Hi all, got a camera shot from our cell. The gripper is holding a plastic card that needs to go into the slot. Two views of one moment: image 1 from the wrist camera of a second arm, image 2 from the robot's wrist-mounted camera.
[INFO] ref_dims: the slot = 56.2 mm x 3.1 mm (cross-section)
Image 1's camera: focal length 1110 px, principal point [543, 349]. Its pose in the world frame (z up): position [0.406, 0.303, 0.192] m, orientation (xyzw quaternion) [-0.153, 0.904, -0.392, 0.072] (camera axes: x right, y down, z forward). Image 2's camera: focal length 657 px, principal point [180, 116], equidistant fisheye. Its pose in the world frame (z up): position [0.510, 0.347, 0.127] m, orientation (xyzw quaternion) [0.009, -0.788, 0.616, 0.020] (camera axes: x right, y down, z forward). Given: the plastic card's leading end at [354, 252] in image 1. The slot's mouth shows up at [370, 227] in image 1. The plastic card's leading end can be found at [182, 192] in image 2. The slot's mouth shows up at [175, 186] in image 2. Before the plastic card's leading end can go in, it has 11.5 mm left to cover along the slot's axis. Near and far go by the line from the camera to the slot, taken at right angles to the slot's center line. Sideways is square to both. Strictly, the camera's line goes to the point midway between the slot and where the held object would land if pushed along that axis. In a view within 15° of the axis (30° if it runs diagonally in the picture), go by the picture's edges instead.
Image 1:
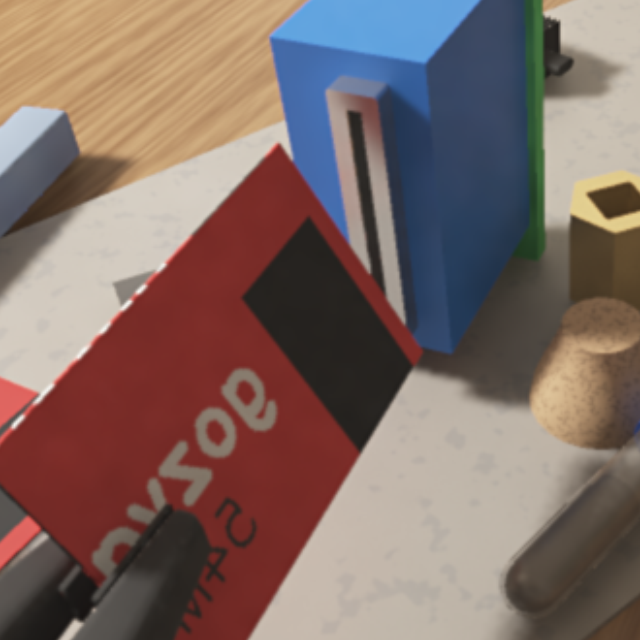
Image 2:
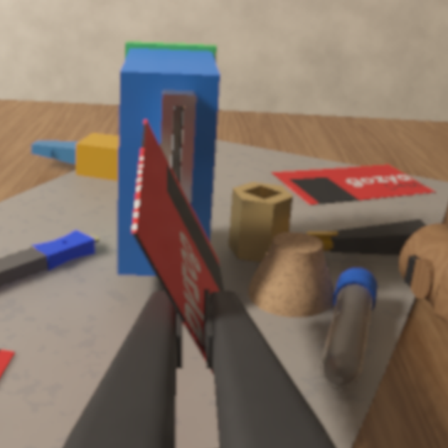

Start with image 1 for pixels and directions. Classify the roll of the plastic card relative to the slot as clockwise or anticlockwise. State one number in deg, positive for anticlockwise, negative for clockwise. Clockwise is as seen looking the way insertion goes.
28
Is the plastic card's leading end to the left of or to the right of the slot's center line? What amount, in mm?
Right, 0.6 mm
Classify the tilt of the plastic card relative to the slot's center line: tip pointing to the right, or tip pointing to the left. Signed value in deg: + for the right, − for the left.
-1
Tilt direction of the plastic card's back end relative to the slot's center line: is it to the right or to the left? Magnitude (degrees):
Right, 1 degree
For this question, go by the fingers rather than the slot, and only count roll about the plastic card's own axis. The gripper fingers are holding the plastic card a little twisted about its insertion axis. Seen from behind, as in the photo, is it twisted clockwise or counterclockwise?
Counterclockwise
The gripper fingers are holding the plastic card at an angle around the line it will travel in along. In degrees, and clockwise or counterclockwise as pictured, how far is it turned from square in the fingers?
26 degrees, counterclockwise
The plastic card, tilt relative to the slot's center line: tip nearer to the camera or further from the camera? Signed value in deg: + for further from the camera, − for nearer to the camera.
1
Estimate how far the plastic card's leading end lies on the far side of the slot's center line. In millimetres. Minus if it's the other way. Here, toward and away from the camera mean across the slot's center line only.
-3.2
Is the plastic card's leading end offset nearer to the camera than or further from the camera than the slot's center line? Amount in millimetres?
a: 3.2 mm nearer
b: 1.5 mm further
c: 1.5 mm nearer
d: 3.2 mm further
a
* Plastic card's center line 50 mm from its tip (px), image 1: [227, 423]
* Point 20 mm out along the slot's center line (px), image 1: [326, 284]
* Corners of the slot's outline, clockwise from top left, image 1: [346, 110], [360, 113], [390, 327], [378, 324]
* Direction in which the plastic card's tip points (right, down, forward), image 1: [0.32, -0.65, 0.69]
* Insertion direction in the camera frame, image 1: [0.33, -0.65, 0.69]
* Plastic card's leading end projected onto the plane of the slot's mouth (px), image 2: [182, 180]
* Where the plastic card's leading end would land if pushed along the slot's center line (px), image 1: [378, 221]
